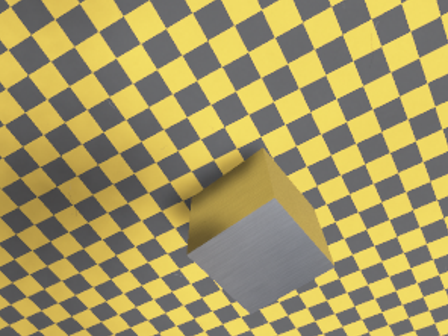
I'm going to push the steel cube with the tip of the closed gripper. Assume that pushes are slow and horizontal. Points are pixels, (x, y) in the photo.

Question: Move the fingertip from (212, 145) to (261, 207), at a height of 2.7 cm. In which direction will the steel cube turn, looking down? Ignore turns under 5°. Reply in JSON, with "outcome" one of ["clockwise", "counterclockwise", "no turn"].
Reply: {"outcome": "clockwise"}
